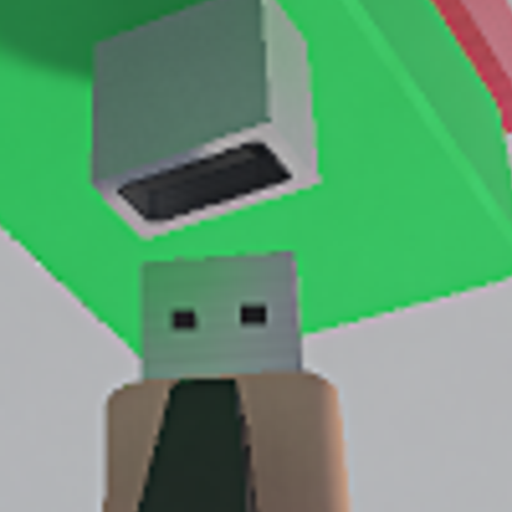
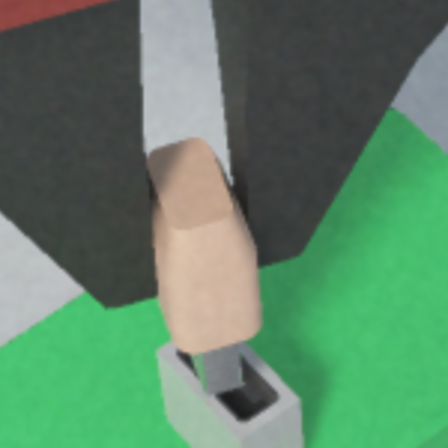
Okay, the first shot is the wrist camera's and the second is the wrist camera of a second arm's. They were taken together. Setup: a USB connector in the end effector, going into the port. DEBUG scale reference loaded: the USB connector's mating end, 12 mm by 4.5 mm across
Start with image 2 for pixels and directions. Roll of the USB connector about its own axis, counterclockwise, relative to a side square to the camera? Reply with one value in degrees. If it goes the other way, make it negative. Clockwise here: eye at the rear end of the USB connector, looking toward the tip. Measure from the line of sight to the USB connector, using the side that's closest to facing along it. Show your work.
Across its tip, its midline runs from [190, 356] to [228, 345]
Square to the camera, that would run from [190, 353] to [228, 348]
So it's rolled about 11° counterclockwise
Answer: 11
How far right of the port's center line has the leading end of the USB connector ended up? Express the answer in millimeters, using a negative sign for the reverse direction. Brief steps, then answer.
Tip at [209, 351], port at [227, 375]
Gap along the axis ≈ 7.2 mm
Pushed straight in, it lands at [213, 385]
Its miss has a component of 14.8 px left
Scale that way ≈ 8.51 px/mm
Offset = 14.8 / 8.51 = 1.7 mm
Answer: -1.7
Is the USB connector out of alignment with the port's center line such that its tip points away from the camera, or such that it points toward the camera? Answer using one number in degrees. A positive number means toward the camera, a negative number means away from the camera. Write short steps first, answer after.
Tip at [209, 351]
30 mm back along its center line: [189, 189]
If it were straight, that would be at [189, 189]
The difference has a component of 0.0 px toward the camera
At about 7.64 px/mm, that's 0.0 / 7.64 = 0.0 mm
Its rear end leans asin(0.0 / 30) = 0° that way
Answer: 0
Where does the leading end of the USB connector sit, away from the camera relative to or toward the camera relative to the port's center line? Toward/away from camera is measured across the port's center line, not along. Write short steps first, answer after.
Image 2: tip at [209, 351], port at [227, 375]
Image 1: tip at [219, 270], port at [203, 183]
Let g be the gap along the axis, d the offset away from image 2's camera, and s the offset to the right in image 2
s ≈ -1.7 mm
In image 2 it looks 3.0 mm out along the axis: 0.55 g + 0.83 d = 3.0
In image 1 it looks 6.8 mm out along the axis: 0.79 g - 0.05 d - 0.61 s = 6.8
Solving: g = 7.2 mm, d = -1.2 mm
Answer: toward
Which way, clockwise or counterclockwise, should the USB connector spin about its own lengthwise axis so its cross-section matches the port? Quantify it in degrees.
counterclockwise, 20°
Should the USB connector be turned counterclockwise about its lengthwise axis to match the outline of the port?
yes
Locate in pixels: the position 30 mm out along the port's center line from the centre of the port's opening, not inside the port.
[210, 220]
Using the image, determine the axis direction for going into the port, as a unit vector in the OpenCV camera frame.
[0.14, 0.50, 0.86]
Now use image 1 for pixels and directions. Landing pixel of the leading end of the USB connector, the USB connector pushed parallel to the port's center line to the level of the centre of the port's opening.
[217, 197]
